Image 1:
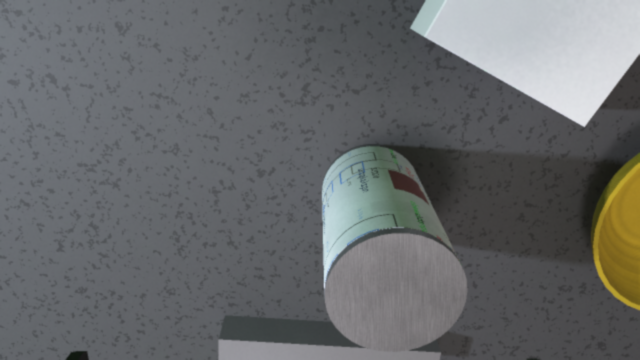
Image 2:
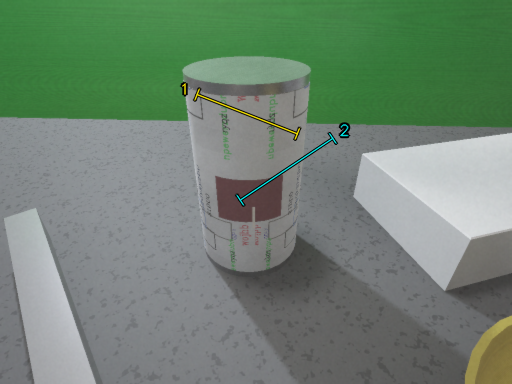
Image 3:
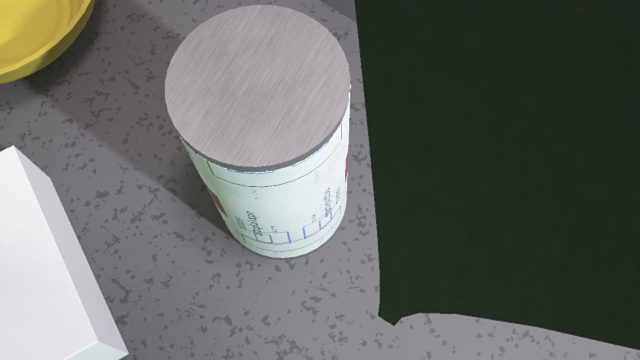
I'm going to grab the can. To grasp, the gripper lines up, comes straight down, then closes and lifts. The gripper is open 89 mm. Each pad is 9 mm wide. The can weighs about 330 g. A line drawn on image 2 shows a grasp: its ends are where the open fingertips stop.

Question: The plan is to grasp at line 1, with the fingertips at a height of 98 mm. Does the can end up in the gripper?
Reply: Yes.

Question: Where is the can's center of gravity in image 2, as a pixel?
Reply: (248, 170)
